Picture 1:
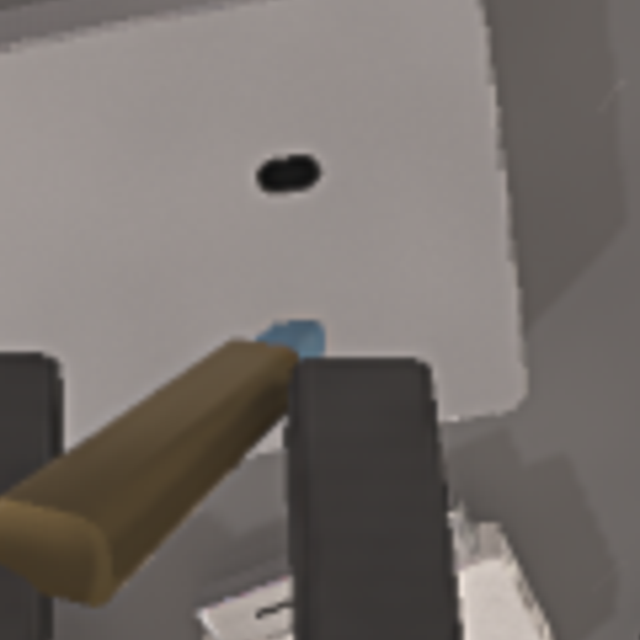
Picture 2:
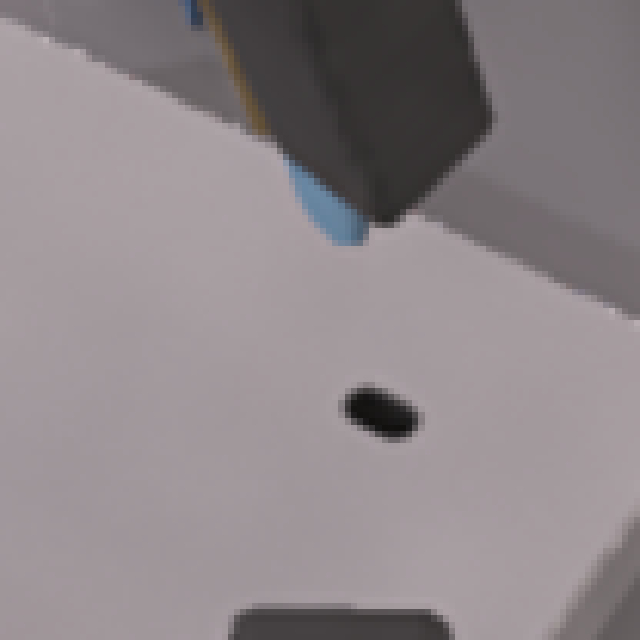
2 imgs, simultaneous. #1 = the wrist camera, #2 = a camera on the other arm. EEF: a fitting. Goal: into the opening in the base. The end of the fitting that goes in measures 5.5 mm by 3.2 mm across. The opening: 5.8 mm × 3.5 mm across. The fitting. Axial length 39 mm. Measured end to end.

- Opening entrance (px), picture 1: (288, 174)
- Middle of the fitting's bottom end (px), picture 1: (311, 328)
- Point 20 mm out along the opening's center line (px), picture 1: (303, 282)
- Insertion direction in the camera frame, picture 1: [0.06, -0.53, 0.85]
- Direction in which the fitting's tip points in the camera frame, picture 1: [0.56, -0.37, 0.74]
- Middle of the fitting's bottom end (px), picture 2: (351, 241)
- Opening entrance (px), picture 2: (381, 413)
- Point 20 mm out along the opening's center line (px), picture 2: (376, 238)
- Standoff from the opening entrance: 22.6 mm
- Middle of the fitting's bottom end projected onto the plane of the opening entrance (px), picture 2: (359, 441)
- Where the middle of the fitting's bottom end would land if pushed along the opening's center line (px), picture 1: (294, 202)
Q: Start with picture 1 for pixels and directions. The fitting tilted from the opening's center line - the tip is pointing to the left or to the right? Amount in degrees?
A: 29 deg right
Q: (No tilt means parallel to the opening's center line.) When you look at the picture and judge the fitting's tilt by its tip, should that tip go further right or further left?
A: The tip should go further left.
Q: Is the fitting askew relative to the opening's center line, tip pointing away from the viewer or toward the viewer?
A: Away
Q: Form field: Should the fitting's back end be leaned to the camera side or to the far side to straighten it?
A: The back end should be leaned 12° to the far side.
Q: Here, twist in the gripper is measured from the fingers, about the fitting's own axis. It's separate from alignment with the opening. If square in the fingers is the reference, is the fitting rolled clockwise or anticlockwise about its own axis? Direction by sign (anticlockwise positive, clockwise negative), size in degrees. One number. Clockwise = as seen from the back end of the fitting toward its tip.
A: 8
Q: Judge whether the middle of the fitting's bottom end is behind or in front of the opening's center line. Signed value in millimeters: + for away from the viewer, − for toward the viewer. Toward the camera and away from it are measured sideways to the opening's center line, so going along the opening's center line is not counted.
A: 3.0
